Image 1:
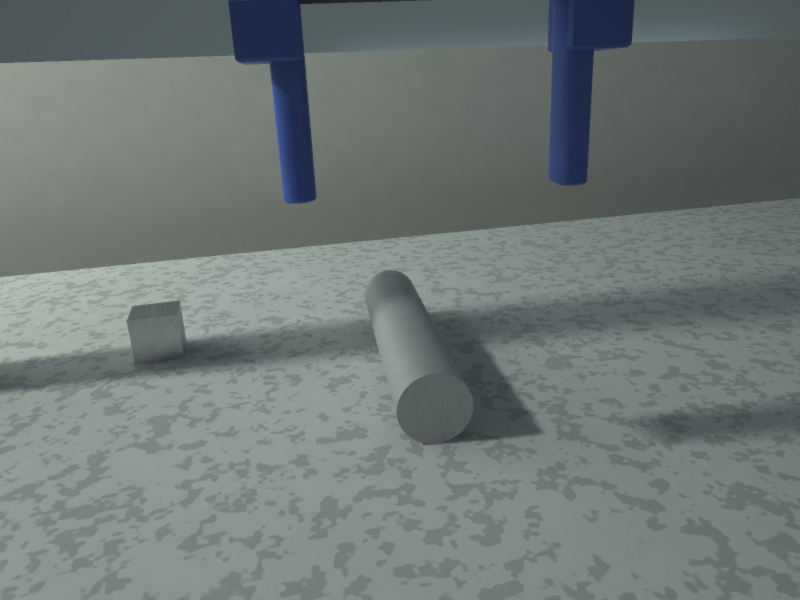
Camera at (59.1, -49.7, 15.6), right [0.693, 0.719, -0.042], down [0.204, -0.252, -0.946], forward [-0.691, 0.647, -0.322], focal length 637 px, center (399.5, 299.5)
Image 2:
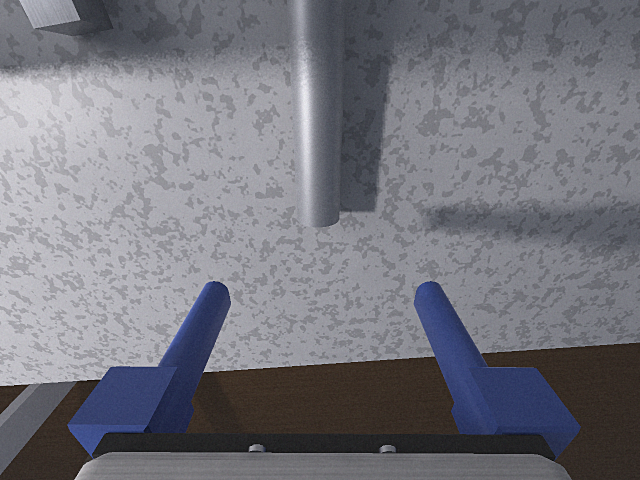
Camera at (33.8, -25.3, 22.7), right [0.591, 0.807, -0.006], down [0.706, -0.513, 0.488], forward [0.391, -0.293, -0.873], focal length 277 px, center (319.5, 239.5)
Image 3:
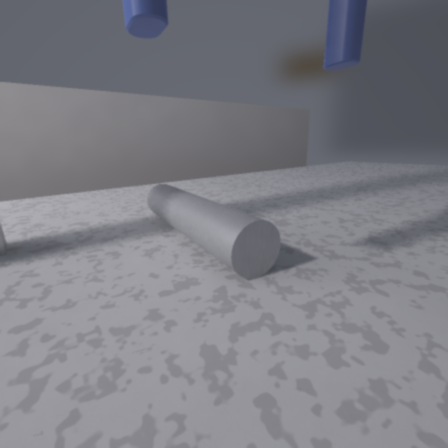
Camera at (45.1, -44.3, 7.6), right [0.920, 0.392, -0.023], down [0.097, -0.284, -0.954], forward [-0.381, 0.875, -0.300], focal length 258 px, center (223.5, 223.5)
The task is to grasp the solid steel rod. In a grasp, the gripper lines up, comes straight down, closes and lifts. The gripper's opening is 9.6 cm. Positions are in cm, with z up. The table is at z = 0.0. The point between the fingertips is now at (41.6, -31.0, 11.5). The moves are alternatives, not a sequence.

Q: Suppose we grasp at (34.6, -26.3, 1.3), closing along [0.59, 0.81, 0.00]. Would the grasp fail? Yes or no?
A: No

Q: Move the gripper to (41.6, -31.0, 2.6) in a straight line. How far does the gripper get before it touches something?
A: All the way

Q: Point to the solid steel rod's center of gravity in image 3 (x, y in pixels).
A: (194, 216)
